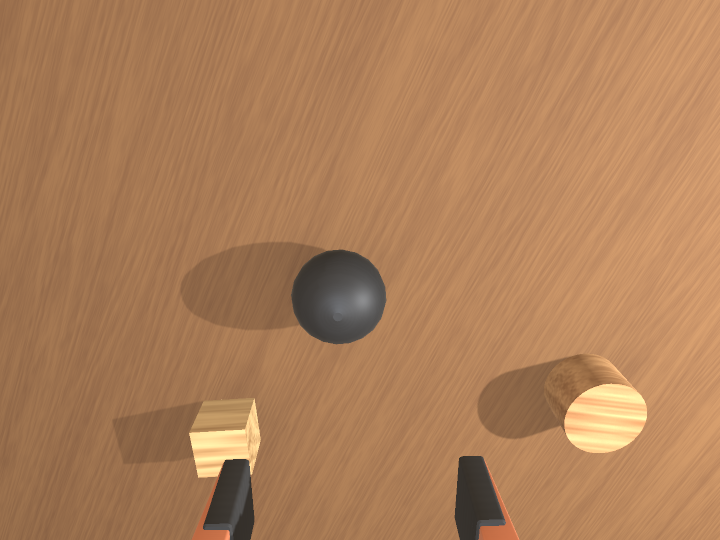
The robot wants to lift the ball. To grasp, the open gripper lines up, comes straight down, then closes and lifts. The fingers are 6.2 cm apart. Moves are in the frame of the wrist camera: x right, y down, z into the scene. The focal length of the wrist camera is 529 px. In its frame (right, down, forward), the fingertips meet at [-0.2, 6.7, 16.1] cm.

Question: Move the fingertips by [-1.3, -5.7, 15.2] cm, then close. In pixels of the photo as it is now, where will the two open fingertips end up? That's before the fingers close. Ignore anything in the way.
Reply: [283, 287] and [388, 286]

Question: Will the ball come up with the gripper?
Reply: Yes.
